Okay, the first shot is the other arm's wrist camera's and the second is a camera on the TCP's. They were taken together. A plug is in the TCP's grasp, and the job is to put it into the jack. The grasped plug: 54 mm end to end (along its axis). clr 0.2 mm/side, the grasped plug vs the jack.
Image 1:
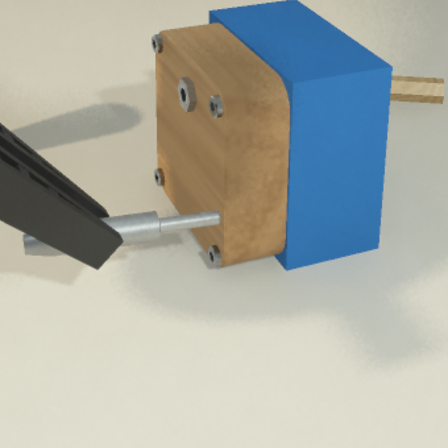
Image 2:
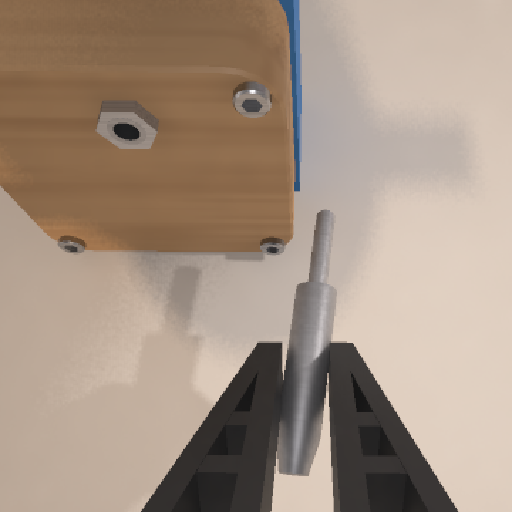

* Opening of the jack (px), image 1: (183, 95)
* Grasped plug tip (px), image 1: (219, 217)
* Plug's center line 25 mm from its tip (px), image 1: (132, 229)
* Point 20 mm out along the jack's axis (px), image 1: (120, 105)
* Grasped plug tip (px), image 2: (326, 213)
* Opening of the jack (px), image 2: (126, 131)
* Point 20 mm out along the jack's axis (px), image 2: (112, 233)
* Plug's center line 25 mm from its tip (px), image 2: (312, 322)
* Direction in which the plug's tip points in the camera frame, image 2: [0.12, -0.94, 0.32]
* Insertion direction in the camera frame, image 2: [0.00, -0.95, 0.32]
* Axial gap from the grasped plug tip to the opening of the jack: 2.5 mm
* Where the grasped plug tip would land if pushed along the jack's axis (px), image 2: (326, 203)
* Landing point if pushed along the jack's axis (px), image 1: (227, 215)
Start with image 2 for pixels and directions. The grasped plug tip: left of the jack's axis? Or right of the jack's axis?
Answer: Right
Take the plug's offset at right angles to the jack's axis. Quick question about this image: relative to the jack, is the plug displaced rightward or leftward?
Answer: It's displaced rightward.
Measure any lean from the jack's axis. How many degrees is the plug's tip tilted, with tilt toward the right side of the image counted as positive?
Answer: 6°
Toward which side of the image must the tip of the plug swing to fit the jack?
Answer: Left
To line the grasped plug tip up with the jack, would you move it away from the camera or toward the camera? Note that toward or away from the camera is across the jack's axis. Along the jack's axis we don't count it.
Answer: Toward
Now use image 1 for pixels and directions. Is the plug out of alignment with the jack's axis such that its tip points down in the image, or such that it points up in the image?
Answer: Down
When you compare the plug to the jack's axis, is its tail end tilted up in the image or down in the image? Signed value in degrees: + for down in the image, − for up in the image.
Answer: -4
